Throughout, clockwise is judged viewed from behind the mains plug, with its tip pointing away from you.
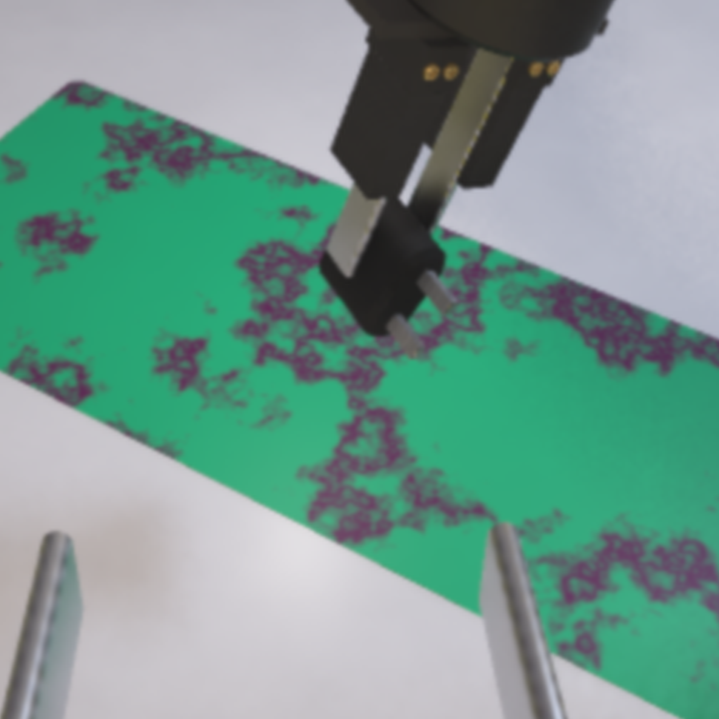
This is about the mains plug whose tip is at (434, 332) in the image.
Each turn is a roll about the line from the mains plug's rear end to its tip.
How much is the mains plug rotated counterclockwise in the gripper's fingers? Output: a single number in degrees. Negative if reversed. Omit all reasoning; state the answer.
15
